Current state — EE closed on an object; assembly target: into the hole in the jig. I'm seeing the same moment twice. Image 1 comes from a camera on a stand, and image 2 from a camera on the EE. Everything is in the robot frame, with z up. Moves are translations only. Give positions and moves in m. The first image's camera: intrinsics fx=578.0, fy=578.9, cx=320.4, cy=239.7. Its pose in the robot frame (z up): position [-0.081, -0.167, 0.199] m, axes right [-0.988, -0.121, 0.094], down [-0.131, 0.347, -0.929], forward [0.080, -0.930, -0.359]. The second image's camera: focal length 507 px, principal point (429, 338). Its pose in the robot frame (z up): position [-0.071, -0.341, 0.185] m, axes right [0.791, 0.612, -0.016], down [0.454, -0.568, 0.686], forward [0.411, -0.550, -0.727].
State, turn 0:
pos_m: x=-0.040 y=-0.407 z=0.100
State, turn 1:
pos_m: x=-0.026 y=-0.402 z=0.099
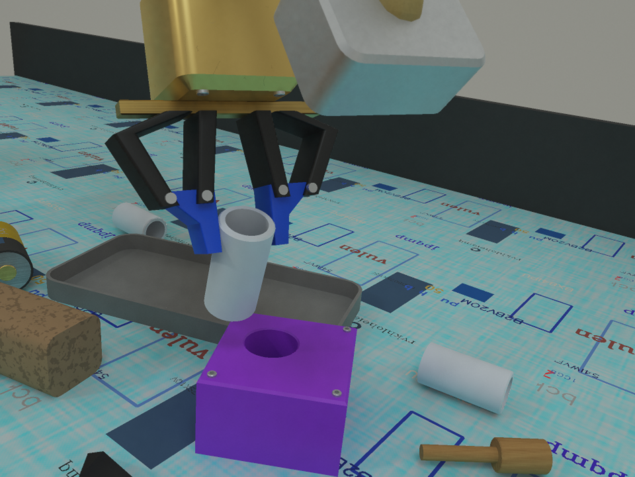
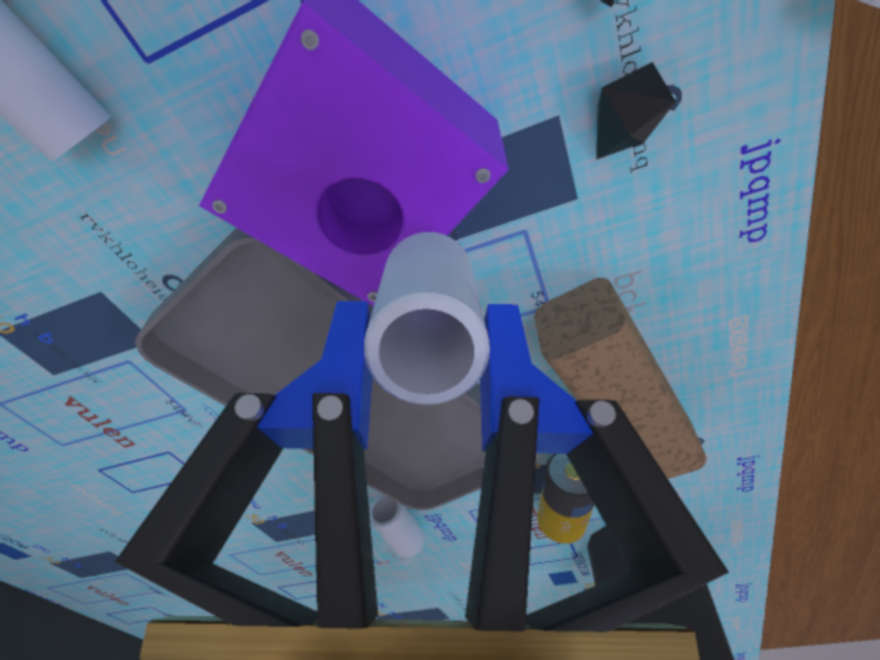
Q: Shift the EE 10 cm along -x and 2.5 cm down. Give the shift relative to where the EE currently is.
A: x=-0.100 y=0.000 z=-0.025
